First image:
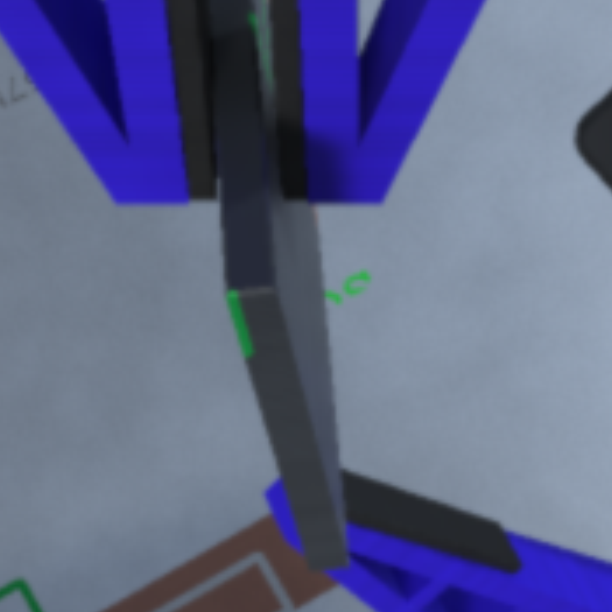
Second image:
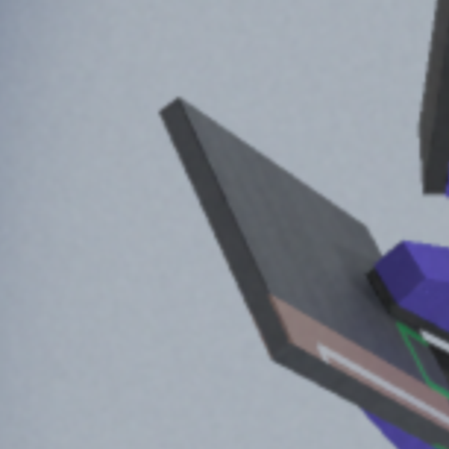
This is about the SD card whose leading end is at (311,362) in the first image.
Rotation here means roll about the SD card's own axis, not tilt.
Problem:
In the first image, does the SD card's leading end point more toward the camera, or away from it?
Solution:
away
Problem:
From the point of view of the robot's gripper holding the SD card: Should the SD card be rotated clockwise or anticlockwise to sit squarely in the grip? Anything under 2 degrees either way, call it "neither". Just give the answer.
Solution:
clockwise
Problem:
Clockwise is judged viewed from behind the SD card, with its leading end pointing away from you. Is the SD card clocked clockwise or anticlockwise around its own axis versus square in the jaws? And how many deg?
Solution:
5 degrees anticlockwise
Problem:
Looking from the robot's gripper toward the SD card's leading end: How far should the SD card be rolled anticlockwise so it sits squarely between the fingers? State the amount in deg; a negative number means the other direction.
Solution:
-5
